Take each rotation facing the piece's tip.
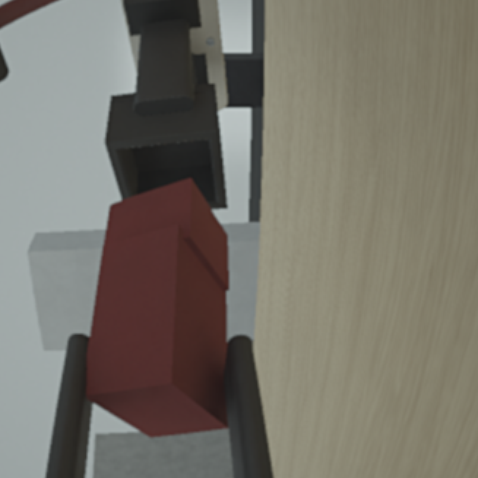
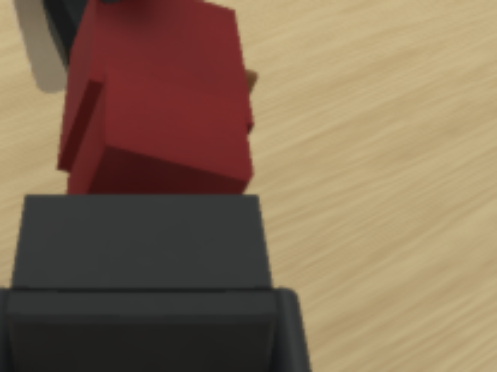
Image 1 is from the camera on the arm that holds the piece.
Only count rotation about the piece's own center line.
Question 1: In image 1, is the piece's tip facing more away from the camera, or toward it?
away
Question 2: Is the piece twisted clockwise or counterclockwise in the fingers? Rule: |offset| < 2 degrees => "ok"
clockwise
